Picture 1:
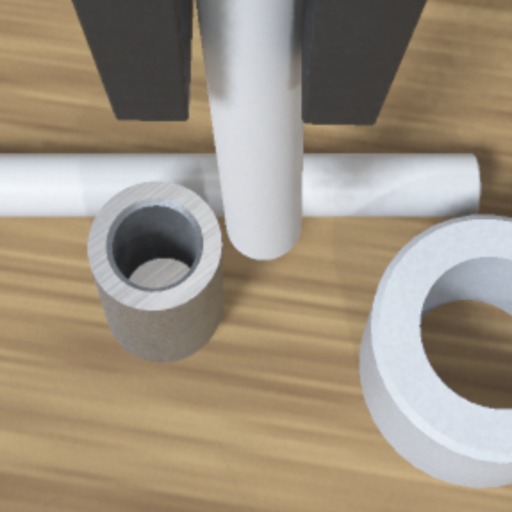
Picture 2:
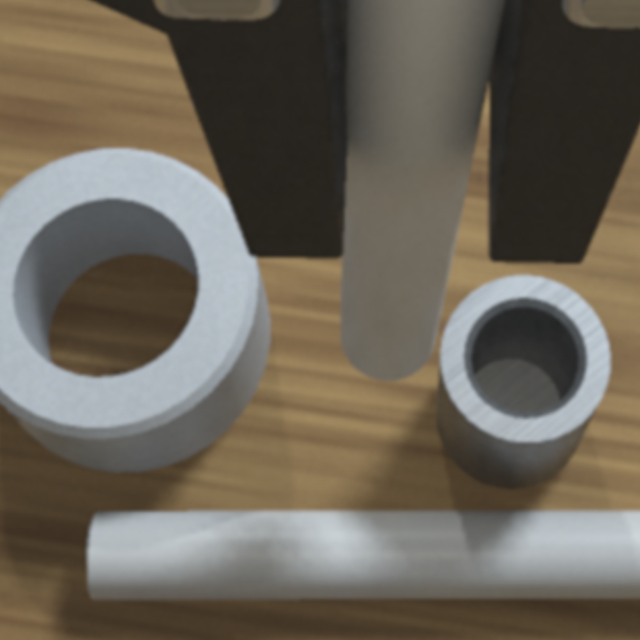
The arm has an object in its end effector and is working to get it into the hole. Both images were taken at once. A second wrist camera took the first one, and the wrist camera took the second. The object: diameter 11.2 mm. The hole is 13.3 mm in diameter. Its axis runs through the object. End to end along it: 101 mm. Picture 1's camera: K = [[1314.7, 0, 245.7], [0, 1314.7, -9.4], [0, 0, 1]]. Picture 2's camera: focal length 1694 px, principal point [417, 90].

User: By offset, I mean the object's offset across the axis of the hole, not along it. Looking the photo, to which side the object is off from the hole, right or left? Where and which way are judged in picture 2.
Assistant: Left
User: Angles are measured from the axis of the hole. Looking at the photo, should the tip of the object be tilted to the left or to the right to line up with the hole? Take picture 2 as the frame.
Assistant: To the right.
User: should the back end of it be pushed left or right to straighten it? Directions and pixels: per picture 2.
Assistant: left
